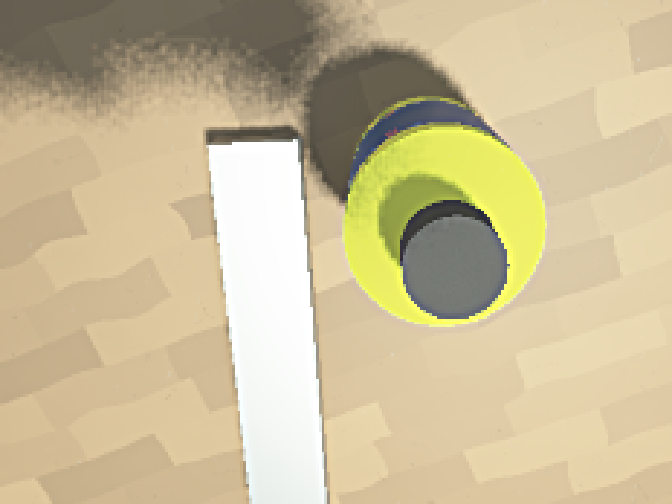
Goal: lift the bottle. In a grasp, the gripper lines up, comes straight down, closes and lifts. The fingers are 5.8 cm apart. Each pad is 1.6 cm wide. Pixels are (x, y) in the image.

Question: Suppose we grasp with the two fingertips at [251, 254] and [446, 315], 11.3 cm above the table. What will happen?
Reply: A finger hits the bottle on the way in.
